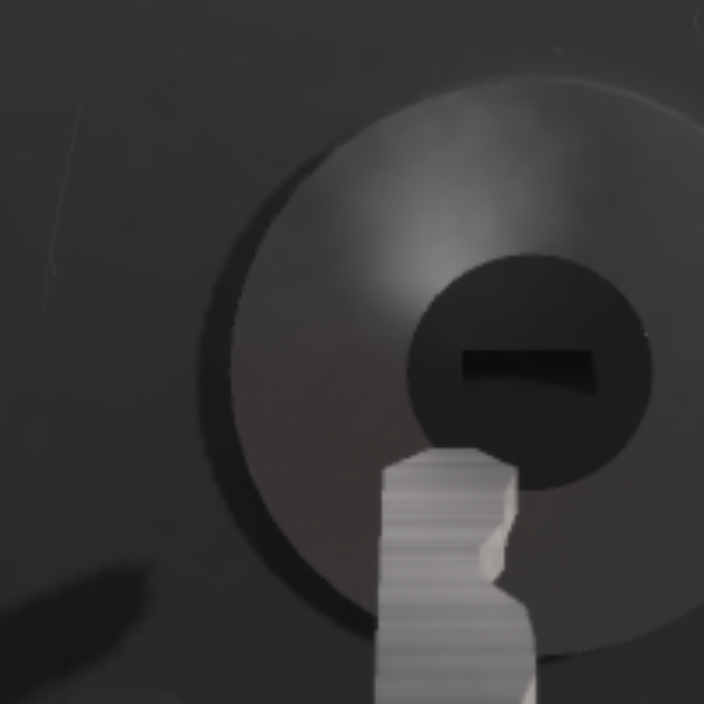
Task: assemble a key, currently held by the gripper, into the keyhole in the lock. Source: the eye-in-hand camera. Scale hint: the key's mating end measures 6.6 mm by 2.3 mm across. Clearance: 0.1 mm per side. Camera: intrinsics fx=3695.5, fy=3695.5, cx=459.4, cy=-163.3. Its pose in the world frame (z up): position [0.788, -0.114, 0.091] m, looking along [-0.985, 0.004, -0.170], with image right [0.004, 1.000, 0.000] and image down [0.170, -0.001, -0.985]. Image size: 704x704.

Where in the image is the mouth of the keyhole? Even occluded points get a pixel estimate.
[529, 372]

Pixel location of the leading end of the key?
[453, 470]

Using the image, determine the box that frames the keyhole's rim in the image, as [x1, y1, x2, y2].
[462, 349, 597, 396]

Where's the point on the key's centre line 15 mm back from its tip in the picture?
[455, 585]

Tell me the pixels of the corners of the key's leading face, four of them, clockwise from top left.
[432, 447], [473, 447], [473, 492], [432, 493]

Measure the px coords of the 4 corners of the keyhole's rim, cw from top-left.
[462, 349], [597, 349], [596, 396], [462, 396]

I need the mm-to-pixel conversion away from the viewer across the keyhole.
18.7

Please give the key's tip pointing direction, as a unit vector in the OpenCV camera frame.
[-0.01, -0.17, 0.99]

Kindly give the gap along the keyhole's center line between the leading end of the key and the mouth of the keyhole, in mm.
11.2

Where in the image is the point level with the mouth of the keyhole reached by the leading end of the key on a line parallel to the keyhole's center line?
[452, 396]

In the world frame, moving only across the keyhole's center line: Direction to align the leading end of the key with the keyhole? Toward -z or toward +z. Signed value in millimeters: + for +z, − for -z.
+1.2

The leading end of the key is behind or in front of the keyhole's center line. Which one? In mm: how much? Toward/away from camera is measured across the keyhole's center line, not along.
1.1 mm behind

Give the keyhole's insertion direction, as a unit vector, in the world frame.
[-1.00, 0.00, 0.00]

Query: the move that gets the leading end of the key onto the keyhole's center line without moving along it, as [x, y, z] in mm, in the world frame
[0.0, 4.0, 1.2]

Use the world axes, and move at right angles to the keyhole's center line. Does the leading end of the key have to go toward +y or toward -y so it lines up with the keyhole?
+y

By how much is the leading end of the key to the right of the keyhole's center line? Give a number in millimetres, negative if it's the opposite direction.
-4.0

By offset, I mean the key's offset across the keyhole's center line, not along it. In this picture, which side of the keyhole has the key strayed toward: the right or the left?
It has strayed toward the left.
